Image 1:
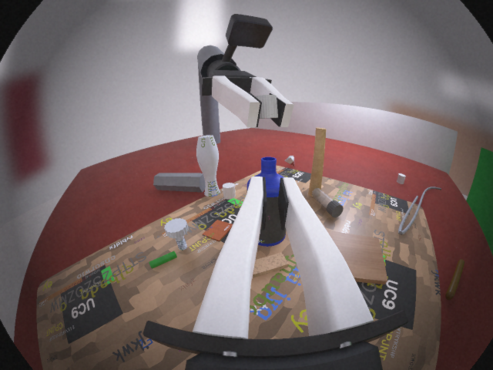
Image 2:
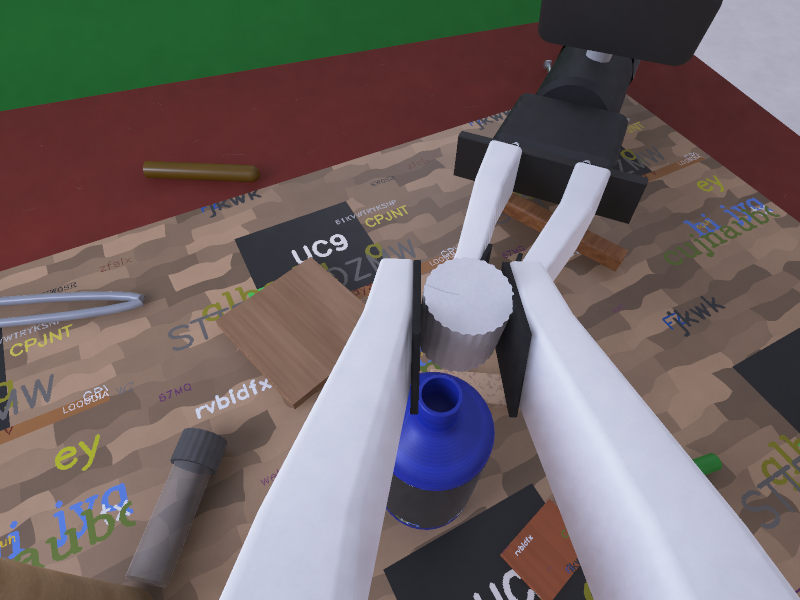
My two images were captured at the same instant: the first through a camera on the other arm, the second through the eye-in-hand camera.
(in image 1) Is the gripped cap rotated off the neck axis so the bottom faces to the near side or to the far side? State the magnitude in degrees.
4 degrees to the near side
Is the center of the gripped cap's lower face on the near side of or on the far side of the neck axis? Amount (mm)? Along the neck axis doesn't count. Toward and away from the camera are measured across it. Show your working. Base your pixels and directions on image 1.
Image 1: bottom at (266, 118), neck at (268, 158)
Image 2: bottom at (456, 335), neck at (440, 394)
Let g be the gap along the axis, d the offset away from image 1's camera, and s the offset to the right in image 1
s ≈ -1.4 mm
In image 1 it looks 35.1 mm out along the axis: 0.96 g + 0.28 d = 35.1
In image 2 it looks 14.7 mm out along the axis: 0.44 g - 0.87 d + 0.24 s = 14.7
Solving: g = 36.3 mm, d = 1.1 mm
=> 1.1 mm to the far side
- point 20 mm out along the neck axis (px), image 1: (268, 136)
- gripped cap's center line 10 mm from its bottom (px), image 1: (265, 106)
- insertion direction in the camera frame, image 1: [0.03, 0.90, 0.44]
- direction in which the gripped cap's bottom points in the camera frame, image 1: [0.09, 0.92, 0.37]
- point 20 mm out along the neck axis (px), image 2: (446, 362)
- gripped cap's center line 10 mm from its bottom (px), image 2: (462, 315)
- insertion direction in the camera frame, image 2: [-0.02, 0.59, 0.81]
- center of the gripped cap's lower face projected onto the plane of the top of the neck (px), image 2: (443, 399)
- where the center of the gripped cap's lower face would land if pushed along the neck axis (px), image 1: (267, 158)
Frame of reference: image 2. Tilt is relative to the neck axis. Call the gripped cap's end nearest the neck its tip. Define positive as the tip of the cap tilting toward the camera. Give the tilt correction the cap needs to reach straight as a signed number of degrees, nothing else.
5
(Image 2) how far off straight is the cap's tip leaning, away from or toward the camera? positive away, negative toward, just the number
+5°
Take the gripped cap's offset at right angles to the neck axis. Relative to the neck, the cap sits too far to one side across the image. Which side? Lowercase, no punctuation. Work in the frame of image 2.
right
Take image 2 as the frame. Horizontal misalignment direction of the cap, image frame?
right
